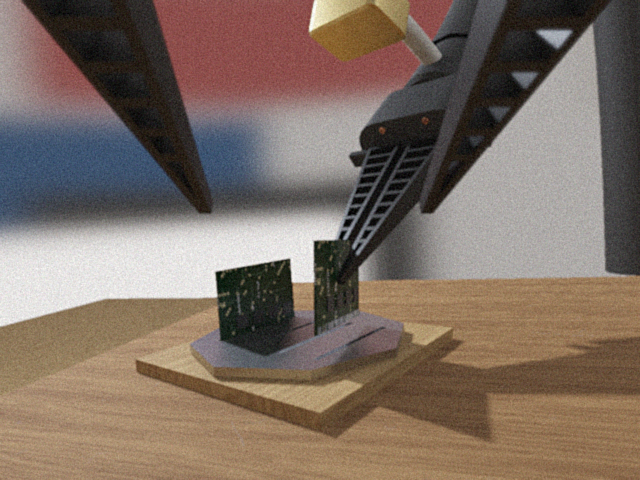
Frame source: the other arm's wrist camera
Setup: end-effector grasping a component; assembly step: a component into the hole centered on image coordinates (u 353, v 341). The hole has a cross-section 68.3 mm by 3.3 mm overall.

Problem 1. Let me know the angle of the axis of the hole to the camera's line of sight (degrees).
73 degrees
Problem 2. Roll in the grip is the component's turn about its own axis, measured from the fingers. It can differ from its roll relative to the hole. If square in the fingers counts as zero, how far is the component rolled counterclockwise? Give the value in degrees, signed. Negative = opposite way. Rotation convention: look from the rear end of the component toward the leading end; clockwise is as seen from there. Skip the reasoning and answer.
+21
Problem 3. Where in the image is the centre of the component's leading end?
(339, 324)
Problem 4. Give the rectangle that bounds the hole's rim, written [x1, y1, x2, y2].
[313, 326, 386, 360]
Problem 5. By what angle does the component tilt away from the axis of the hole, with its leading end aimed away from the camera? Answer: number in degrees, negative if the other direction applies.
-3
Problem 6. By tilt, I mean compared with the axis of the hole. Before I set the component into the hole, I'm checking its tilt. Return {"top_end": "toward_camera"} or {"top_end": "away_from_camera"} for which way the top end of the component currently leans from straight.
{"top_end": "away_from_camera"}
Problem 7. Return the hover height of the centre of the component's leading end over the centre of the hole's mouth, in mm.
9 mm
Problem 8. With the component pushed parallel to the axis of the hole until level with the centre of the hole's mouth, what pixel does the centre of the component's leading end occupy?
(340, 339)
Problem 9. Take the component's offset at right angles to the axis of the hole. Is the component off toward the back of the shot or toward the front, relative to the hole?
Toward the back
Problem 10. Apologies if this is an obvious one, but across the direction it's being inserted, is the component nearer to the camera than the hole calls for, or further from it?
further
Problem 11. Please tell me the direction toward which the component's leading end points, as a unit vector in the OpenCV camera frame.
[0.01, 1.00, 0.01]
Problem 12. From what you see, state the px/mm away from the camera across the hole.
0.5
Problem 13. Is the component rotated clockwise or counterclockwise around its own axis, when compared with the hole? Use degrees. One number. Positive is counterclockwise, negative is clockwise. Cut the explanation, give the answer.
+15
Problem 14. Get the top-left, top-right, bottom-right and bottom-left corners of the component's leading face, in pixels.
(315, 335), (356, 315), (358, 315), (318, 336)
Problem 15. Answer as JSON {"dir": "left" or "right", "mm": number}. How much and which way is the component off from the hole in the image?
{"dir": "left", "mm": 7}
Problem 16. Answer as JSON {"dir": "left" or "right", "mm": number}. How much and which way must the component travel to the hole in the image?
{"dir": "right", "mm": 7}
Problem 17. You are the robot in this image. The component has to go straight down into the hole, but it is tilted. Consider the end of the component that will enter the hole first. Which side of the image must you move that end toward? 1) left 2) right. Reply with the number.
2
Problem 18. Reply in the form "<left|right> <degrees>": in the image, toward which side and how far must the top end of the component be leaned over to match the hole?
left 3
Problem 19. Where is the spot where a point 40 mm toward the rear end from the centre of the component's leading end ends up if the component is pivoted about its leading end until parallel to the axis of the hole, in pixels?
(334, 254)
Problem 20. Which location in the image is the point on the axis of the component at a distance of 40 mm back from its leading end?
(338, 253)
